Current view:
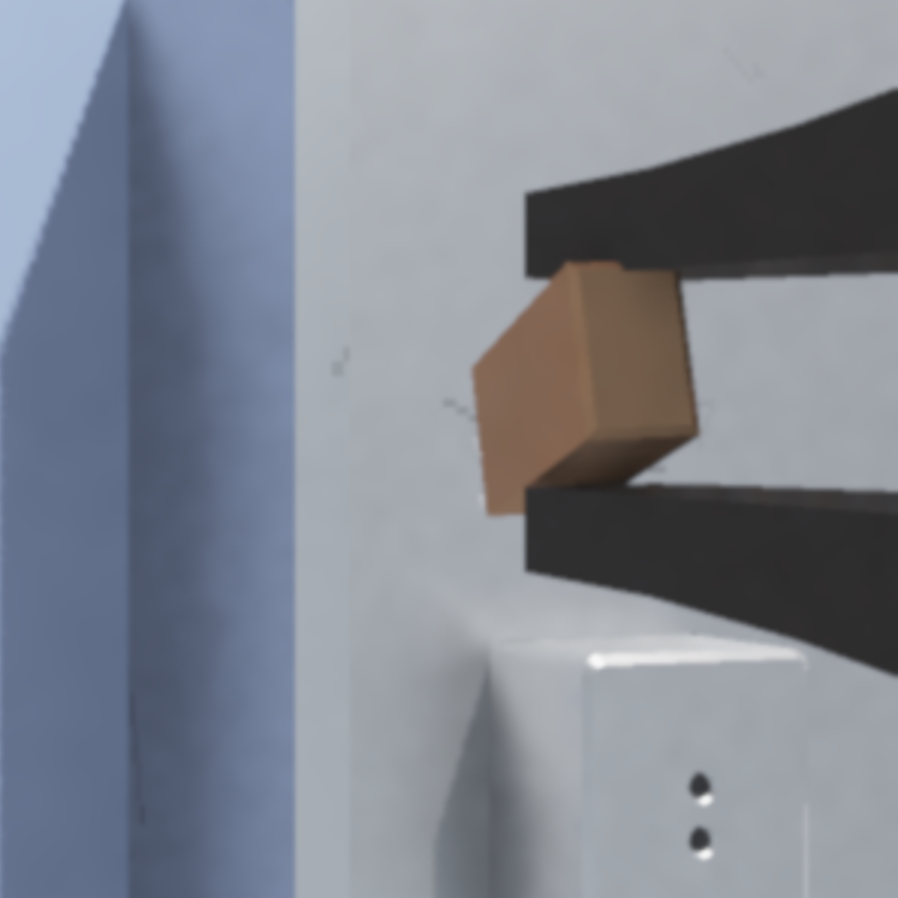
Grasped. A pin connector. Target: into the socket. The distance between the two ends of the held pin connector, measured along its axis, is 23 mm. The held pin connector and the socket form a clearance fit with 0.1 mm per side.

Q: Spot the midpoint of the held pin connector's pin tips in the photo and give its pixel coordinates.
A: [488, 471]

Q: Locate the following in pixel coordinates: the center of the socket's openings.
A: [702, 814]

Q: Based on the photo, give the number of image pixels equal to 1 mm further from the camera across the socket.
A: 17.8

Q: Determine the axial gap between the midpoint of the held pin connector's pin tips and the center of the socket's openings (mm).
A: 6.4

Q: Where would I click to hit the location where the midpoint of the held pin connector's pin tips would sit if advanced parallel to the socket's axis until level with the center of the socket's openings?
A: [394, 466]

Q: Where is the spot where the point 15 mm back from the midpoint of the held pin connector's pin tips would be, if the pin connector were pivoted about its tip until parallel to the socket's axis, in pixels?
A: [763, 486]

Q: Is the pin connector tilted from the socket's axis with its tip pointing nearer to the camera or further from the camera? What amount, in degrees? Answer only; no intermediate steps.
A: 28° further

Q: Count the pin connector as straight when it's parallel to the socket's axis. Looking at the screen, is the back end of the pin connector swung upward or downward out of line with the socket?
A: upward

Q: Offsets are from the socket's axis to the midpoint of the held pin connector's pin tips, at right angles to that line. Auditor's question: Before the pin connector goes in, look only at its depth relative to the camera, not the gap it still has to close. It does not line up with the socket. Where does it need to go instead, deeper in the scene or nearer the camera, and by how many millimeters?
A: Deeper in the scene, 19.0 mm

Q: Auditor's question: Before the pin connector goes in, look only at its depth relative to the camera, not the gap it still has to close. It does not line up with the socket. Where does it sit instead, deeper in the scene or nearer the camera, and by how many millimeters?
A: Nearer the camera, 19.0 mm
